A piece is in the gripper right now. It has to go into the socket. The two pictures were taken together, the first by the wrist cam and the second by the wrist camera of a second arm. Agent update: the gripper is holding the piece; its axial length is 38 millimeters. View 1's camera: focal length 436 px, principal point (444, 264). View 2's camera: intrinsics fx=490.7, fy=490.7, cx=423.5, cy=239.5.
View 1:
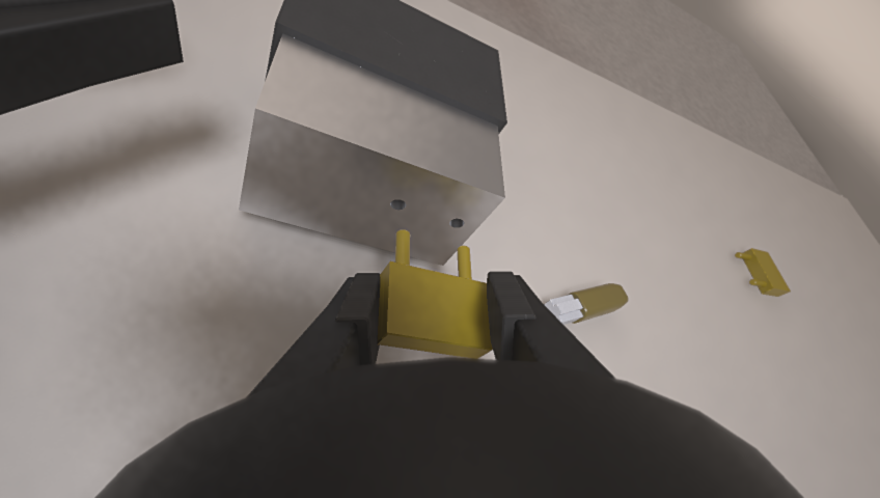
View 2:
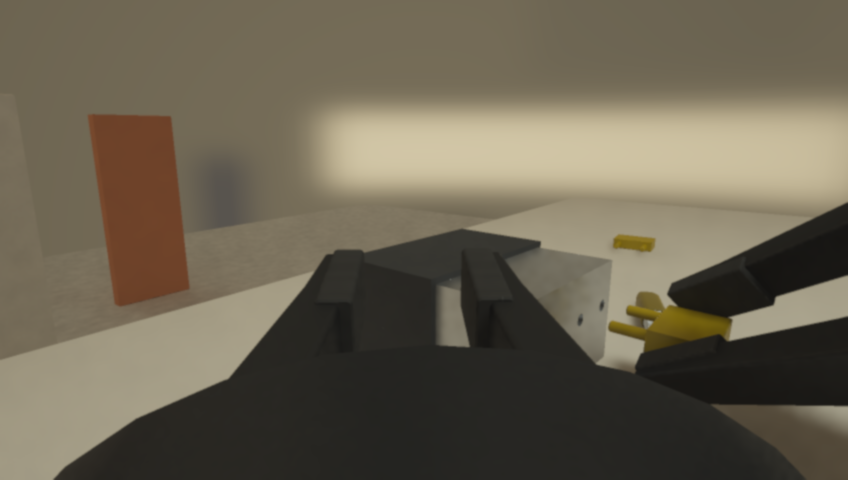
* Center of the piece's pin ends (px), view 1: (434, 240)
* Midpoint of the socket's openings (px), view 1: (428, 214)
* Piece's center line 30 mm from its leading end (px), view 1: (435, 321)
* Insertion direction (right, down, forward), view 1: [0.00, -0.84, 0.55]
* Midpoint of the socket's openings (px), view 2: (591, 312)
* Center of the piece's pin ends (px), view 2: (618, 317)
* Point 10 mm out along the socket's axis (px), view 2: (615, 318)
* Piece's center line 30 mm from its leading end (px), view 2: (699, 337)
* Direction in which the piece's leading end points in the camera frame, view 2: [-0.78, -0.16, 0.60]
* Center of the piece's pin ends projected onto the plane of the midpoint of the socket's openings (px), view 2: (593, 311)
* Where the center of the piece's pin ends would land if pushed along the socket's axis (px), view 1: (434, 216)
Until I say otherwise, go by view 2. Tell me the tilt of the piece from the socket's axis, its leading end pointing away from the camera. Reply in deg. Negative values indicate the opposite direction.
-3
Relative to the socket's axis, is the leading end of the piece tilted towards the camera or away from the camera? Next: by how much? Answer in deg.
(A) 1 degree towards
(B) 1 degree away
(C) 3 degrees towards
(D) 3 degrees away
C
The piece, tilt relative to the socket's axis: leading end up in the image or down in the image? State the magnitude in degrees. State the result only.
Up, 1 degree
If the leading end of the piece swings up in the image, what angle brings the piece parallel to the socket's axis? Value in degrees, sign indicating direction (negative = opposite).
-1
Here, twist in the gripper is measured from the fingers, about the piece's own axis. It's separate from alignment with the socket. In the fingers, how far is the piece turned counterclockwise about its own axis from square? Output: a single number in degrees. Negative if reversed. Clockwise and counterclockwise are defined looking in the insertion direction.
-26
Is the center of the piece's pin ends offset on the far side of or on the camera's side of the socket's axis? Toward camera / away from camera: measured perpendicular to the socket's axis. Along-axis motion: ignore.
Far side
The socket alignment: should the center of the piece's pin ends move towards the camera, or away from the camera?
Towards
